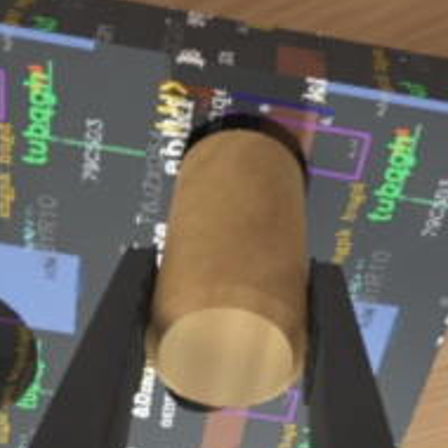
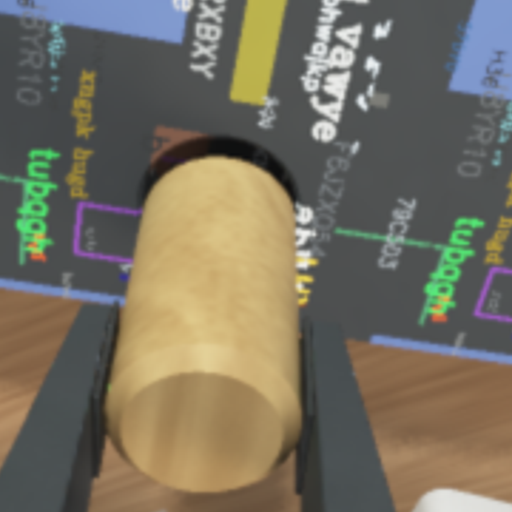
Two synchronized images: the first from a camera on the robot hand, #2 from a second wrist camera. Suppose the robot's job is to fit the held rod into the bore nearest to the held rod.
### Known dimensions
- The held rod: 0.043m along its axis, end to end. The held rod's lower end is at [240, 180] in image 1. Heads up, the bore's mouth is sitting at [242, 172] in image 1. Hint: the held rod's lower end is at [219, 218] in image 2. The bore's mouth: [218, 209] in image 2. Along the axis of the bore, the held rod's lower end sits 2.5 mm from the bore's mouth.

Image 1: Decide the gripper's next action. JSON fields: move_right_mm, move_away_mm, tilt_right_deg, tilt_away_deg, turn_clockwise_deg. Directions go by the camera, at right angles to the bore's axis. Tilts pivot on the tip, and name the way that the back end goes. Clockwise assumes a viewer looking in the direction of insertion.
{"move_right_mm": 0.2, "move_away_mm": 0.0, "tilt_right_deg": -1, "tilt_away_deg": 0, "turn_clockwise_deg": 0}
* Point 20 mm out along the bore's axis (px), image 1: [236, 241]
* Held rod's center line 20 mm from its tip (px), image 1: [234, 250]
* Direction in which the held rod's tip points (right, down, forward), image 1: [0.03, -0.57, 0.82]
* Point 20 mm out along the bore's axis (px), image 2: [212, 291]
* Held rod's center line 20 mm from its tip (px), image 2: [212, 303]
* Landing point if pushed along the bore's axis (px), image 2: [220, 209]
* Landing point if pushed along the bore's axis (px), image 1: [241, 172]
